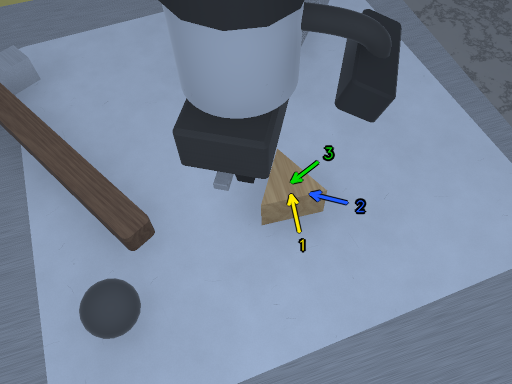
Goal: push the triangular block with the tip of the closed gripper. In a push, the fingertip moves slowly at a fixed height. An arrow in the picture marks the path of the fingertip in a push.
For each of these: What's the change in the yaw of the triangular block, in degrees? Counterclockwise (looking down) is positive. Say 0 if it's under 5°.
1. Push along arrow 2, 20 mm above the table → 0
